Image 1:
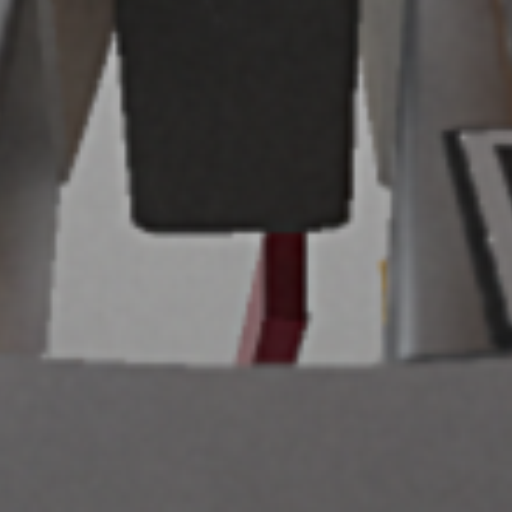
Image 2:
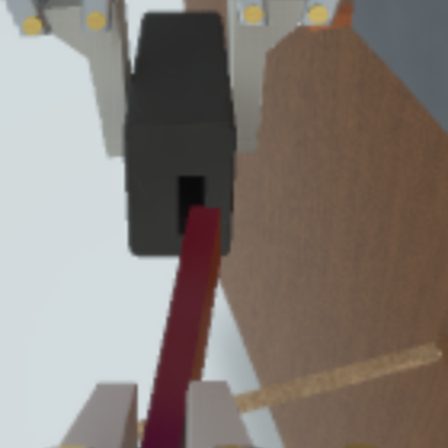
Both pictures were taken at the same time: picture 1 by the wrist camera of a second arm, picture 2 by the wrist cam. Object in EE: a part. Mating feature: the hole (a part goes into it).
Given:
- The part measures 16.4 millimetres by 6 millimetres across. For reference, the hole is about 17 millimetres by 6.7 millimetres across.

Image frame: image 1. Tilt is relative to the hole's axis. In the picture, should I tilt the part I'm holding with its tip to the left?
Yes
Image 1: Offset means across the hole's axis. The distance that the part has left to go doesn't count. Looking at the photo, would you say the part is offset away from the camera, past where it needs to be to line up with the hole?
No
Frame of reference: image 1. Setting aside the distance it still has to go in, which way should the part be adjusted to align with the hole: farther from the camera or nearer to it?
Farther
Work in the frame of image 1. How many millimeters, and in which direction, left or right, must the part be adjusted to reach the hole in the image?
3.2 mm, left
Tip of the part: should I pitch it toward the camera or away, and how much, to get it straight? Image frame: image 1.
Away, 8°
